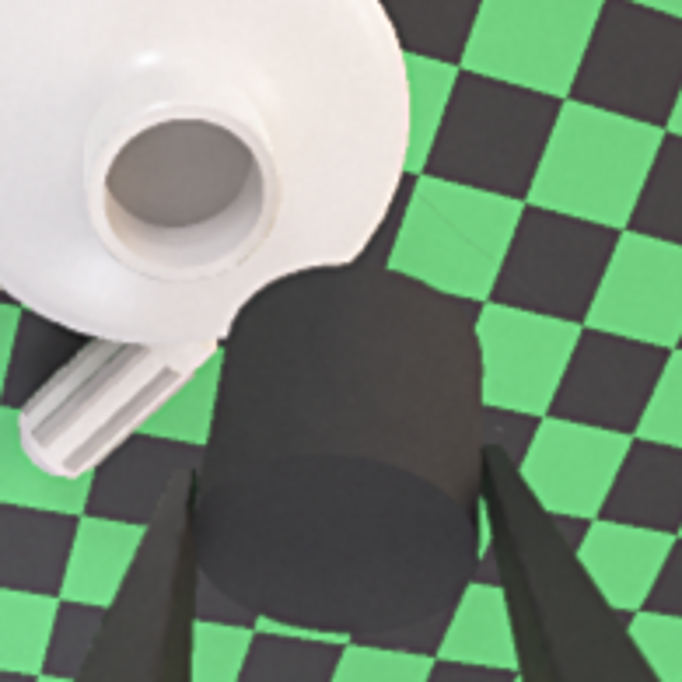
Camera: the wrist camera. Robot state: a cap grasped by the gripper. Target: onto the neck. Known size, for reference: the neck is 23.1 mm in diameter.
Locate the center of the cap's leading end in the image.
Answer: (354, 359)
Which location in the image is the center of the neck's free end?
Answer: (184, 194)
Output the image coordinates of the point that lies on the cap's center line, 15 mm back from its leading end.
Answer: (344, 456)
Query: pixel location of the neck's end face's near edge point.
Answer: (156, 109)
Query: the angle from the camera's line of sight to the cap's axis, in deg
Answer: 45
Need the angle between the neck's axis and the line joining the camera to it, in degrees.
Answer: 22
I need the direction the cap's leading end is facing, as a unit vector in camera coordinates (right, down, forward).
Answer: [0.11, -0.76, 0.64]
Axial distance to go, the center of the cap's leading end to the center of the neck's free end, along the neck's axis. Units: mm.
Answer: 12.6 mm
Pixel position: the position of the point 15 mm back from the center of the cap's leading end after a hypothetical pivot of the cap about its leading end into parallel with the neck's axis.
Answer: (378, 425)
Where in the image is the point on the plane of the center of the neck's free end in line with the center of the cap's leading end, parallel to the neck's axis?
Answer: (335, 311)
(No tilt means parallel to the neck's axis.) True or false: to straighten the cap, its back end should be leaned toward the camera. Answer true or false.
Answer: true
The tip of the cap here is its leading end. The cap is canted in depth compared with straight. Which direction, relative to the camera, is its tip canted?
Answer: Toward the camera
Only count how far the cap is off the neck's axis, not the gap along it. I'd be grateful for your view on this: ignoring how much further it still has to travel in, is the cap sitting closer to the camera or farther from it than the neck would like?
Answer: farther
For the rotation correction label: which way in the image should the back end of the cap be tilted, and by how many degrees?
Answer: Right, 17°
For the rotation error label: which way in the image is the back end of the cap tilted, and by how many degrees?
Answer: Left, 17°
